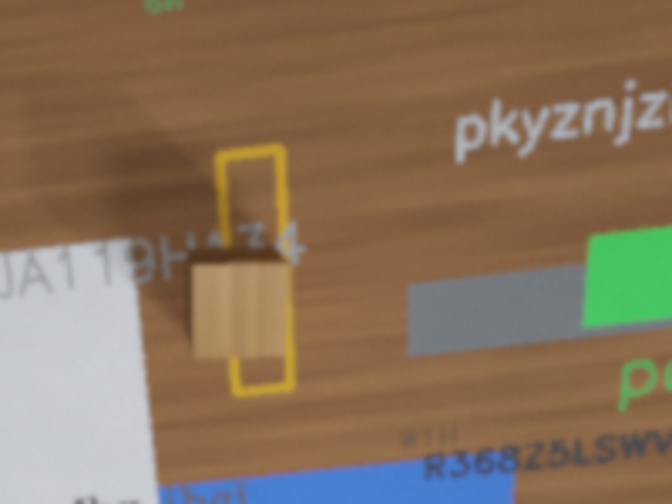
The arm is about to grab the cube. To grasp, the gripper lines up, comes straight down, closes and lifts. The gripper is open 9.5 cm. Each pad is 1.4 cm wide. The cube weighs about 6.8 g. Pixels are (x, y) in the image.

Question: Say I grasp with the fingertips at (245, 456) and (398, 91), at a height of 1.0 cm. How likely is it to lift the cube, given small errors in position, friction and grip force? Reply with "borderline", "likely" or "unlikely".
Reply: unlikely
